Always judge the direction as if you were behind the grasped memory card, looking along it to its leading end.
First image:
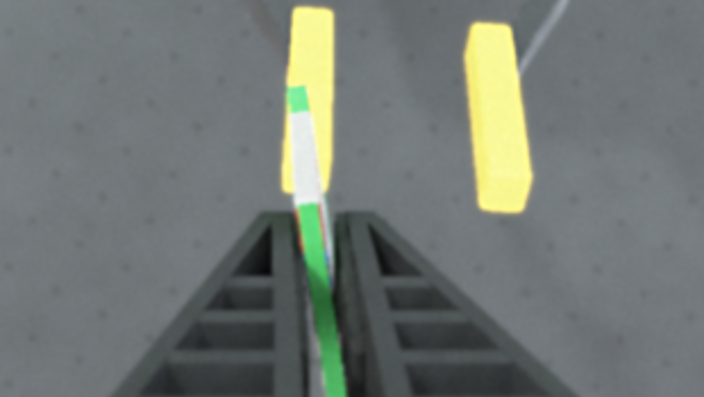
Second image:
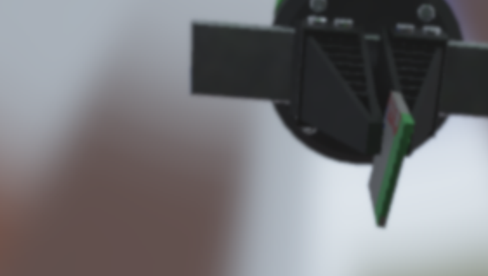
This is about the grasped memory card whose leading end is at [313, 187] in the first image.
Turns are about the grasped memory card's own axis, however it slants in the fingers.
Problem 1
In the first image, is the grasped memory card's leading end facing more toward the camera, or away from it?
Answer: Away
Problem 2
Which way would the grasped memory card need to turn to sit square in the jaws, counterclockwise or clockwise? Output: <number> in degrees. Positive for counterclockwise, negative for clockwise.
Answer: -9
